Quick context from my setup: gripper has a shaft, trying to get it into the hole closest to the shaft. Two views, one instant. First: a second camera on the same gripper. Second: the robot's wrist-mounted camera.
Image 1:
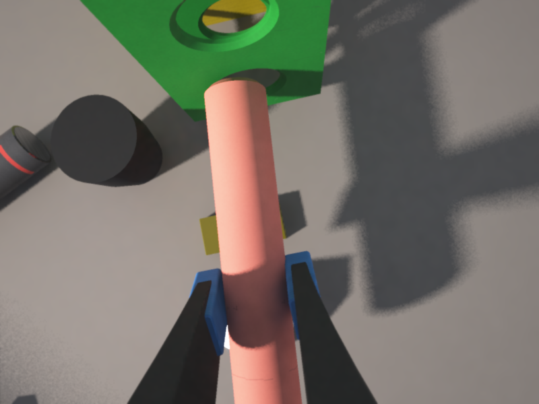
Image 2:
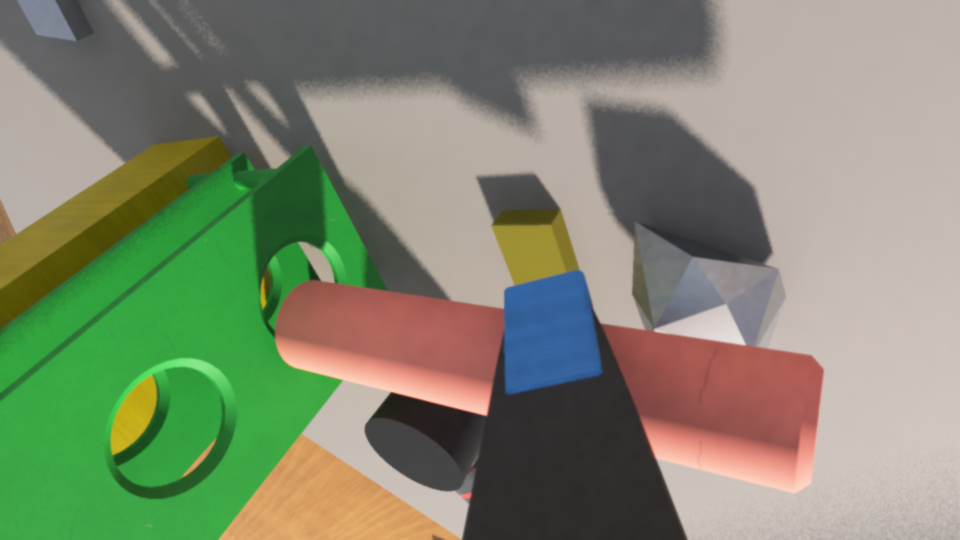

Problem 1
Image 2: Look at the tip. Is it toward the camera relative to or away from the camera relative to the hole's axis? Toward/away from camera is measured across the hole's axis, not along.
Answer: Toward
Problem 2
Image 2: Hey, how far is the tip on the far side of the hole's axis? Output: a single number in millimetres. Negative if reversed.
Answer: -1.1
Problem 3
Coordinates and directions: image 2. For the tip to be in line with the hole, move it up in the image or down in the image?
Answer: Up
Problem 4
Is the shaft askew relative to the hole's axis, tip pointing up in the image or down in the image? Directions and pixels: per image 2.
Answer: Up
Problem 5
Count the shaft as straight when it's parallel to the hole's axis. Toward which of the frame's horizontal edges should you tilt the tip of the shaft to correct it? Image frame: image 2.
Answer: Toward the bottom edge
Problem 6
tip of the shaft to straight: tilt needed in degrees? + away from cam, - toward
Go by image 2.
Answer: +4°
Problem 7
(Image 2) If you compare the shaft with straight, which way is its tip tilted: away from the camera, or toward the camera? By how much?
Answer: Toward the camera, 4 degrees
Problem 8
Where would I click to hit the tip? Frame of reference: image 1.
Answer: [234, 88]
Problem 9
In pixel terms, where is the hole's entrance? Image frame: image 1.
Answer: [248, 87]
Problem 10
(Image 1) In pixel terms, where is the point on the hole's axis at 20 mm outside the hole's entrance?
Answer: [259, 138]
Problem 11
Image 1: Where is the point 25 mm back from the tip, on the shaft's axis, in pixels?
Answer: [242, 156]
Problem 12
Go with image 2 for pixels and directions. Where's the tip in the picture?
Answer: [304, 323]
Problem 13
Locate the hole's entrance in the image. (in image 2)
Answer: [306, 291]
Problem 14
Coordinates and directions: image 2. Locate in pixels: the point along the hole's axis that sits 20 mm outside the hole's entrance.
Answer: [364, 296]
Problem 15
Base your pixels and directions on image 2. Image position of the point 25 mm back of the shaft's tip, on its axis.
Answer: [382, 338]
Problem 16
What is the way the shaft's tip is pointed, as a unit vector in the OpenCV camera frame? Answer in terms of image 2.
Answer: [-0.86, -0.10, 0.50]
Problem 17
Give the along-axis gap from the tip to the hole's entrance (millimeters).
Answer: 2.0
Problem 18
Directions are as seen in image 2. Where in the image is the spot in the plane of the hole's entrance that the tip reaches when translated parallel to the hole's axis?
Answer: [298, 322]
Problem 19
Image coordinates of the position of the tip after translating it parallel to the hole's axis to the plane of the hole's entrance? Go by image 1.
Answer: [233, 82]
